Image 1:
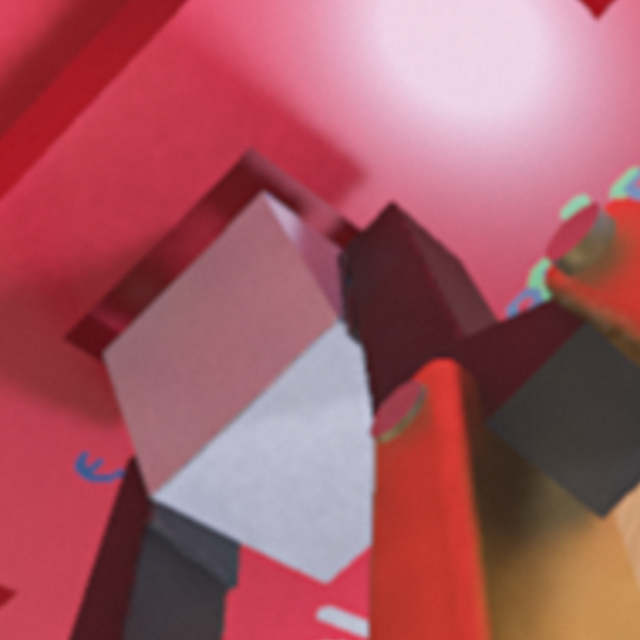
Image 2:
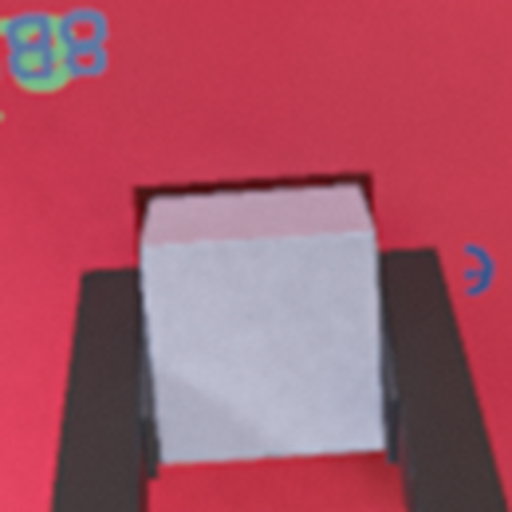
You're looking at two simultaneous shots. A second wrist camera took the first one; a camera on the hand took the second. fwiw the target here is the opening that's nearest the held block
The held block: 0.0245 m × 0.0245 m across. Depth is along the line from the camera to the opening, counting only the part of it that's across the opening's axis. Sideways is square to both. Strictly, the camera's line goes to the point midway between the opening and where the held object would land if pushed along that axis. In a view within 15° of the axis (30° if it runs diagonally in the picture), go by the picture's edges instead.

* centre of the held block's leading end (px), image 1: (261, 327)
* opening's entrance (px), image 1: (249, 308)
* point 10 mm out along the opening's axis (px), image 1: (278, 363)
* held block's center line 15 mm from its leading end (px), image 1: (305, 412)
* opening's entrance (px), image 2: (259, 295)
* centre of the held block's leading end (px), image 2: (261, 291)
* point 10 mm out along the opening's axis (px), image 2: (261, 315)
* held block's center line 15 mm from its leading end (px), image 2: (263, 328)
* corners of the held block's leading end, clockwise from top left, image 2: (152, 199), (357, 186), (366, 380), (168, 393)
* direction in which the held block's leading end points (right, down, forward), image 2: [-0.07, -0.28, 0.96]
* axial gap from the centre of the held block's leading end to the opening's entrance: 2.5 mm
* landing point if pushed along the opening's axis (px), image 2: (260, 286)
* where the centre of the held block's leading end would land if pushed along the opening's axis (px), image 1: (254, 313)

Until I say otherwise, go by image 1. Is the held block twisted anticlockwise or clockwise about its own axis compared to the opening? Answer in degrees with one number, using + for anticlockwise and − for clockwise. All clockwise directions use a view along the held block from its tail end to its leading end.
0.0

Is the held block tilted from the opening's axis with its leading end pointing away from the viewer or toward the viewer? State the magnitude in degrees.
away, 2.2°

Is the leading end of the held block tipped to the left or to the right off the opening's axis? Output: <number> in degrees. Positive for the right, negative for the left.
0.7

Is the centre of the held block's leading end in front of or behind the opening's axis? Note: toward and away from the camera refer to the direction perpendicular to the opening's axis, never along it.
behind

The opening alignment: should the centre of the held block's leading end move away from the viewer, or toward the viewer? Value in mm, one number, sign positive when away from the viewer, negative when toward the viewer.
-1.1

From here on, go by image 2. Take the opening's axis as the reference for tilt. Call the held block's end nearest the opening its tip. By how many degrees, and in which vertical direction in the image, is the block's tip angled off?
2.3° up

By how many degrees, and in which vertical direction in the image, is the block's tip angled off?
2.3° up
